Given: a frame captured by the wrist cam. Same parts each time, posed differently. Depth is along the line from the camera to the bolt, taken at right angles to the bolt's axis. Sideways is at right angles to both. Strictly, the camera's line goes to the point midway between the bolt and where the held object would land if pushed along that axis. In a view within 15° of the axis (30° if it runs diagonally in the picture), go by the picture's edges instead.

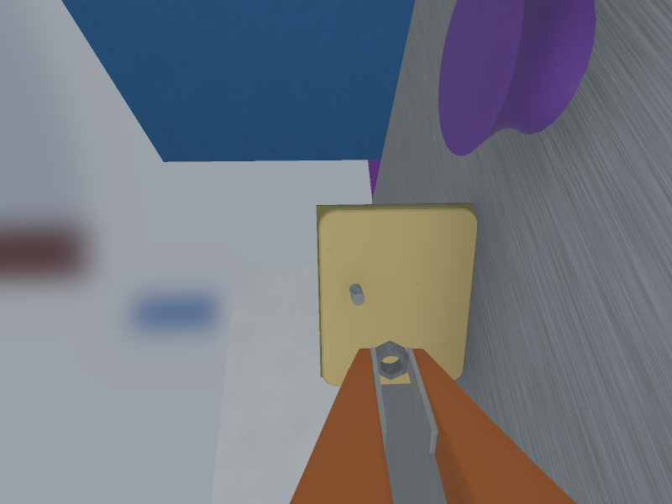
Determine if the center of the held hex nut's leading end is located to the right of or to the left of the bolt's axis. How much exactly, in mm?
Right, 4.5 mm

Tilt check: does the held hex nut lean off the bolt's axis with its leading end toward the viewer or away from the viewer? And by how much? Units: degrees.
Toward, 4 degrees

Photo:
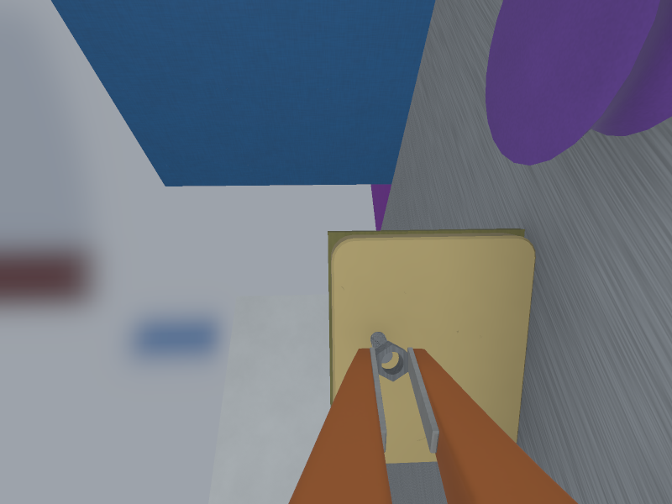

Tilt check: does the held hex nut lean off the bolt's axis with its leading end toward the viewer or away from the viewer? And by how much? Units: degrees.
Away, 9 degrees

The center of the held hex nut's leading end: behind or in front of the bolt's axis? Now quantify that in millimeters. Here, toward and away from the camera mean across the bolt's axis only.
In front, 3.2 mm

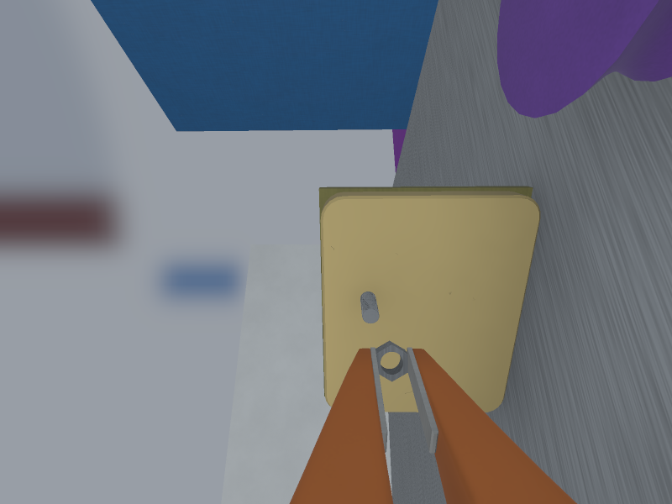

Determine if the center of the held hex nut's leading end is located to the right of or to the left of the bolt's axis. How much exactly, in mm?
Right, 3.5 mm

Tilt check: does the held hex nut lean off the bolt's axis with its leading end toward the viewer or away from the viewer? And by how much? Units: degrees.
Away, 20 degrees

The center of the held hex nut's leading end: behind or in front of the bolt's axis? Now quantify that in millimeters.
Behind, 9.1 mm

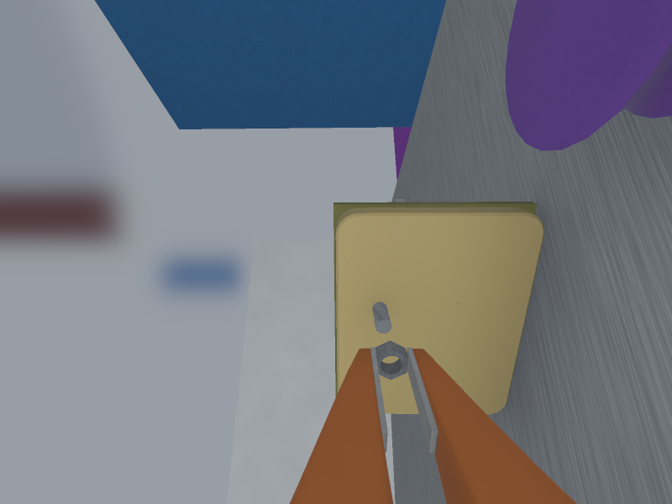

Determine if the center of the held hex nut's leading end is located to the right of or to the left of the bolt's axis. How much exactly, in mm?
0.0 mm

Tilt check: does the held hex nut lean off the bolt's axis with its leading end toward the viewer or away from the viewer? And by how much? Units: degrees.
0 degrees

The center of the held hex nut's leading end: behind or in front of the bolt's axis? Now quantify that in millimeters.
0.0 mm

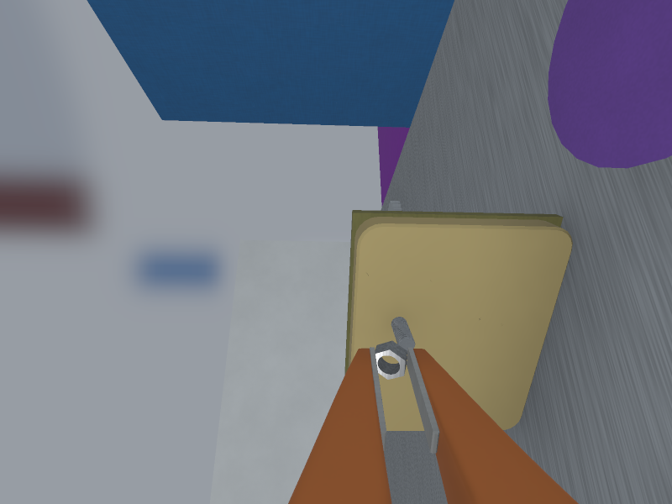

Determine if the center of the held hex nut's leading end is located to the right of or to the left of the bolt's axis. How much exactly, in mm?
Left, 5.7 mm

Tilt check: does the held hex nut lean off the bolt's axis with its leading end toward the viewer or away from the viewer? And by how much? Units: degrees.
Away, 7 degrees

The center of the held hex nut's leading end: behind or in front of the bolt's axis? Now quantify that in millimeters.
In front, 4.0 mm

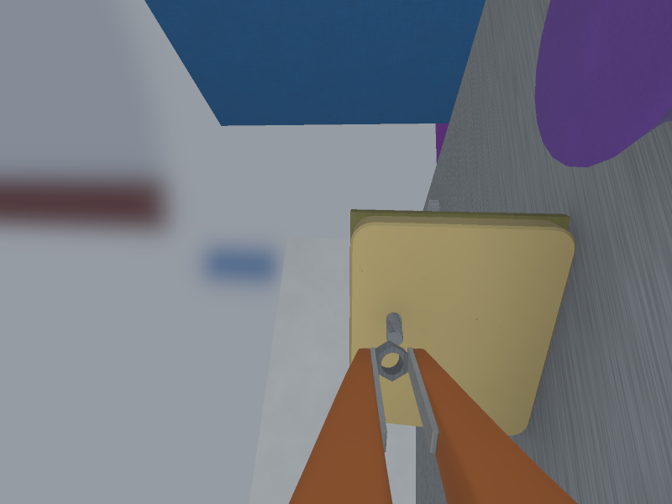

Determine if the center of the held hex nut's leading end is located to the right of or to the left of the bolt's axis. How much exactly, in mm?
Left, 2.3 mm

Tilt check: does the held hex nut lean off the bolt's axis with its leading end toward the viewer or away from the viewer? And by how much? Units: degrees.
Away, 16 degrees

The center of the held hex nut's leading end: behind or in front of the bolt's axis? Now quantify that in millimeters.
In front, 2.5 mm

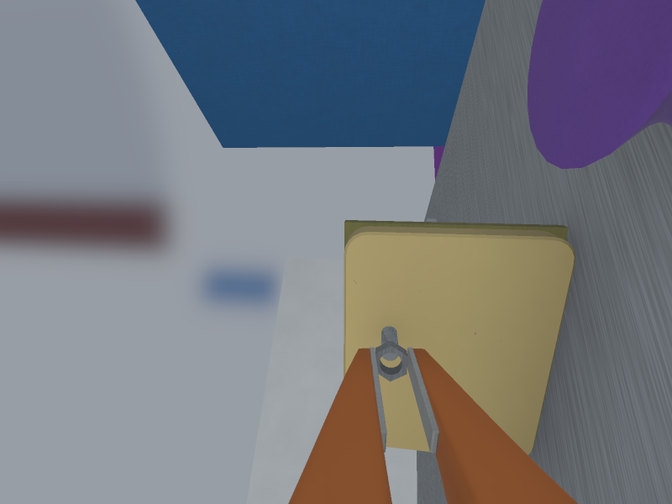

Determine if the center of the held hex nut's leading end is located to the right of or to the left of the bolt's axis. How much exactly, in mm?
Right, 0.2 mm

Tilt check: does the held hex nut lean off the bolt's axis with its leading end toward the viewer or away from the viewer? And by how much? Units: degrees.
Away, 13 degrees

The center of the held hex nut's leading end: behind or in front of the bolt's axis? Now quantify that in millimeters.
In front, 3.2 mm

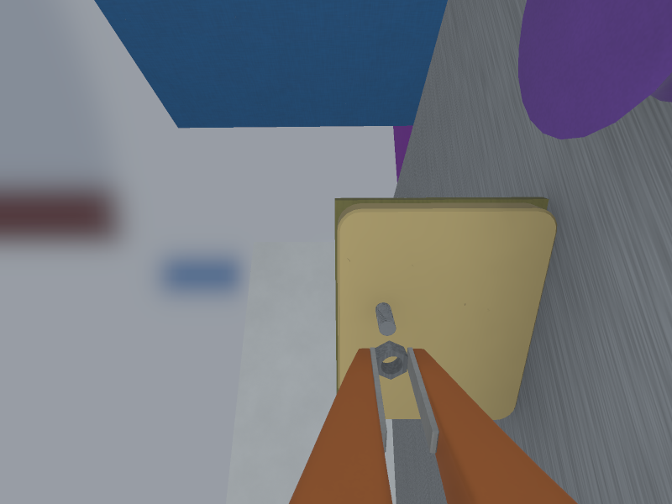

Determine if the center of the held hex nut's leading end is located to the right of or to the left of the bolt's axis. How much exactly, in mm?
Left, 1.6 mm

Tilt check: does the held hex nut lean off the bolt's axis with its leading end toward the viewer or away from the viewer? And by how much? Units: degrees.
Toward, 3 degrees

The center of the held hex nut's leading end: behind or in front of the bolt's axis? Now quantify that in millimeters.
Behind, 2.5 mm
